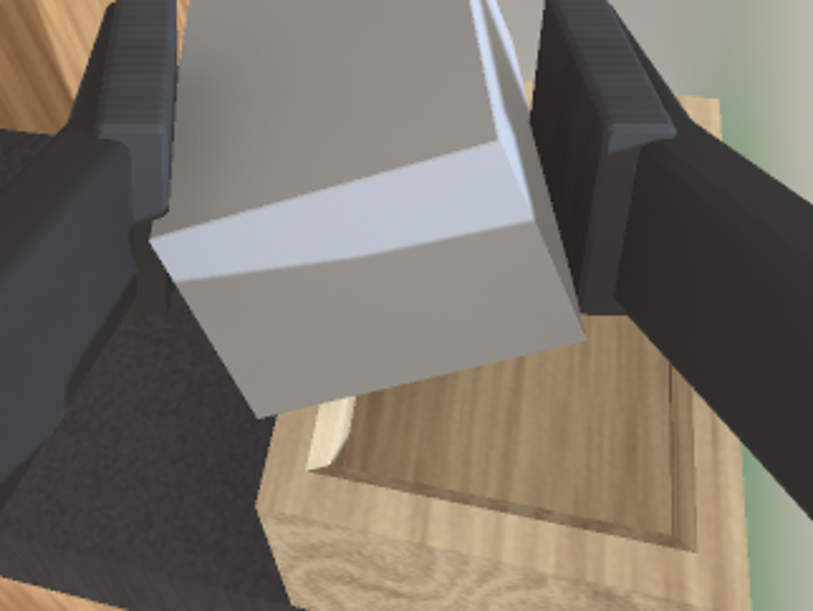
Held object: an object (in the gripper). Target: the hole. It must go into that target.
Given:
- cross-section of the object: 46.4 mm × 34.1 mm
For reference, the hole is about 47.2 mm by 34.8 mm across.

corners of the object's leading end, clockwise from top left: [273, 113], [512, 41], [587, 341], [258, 420]
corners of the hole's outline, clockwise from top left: [398, 106], [667, 133], [674, 526], [327, 455]
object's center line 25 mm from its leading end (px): [321, 43]
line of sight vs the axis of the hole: 31.9 degrees
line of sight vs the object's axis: 47.7 degrees
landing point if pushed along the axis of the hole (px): [410, 260]

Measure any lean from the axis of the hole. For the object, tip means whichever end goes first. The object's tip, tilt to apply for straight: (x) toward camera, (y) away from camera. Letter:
y

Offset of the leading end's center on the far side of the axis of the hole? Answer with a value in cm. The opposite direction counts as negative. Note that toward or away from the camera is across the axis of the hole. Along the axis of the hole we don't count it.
0.34

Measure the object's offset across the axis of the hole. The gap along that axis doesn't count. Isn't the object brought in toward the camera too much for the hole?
No

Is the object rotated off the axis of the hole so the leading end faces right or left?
right

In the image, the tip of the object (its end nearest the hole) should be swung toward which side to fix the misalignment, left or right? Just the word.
left

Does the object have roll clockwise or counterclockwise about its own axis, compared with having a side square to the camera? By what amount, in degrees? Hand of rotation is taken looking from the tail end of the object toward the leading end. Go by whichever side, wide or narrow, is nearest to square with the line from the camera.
clockwise, 15.5 degrees

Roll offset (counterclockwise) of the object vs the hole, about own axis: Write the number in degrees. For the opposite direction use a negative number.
15.2

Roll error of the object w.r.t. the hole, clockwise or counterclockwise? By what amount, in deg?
counterclockwise, 15.2 degrees
